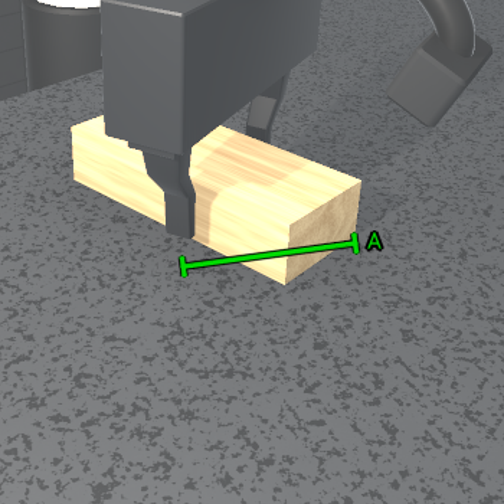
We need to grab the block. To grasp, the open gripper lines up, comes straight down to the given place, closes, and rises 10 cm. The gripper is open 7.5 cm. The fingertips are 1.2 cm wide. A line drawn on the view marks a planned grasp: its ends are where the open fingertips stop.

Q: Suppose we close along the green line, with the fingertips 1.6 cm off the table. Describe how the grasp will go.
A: It slips out as the fingers close.
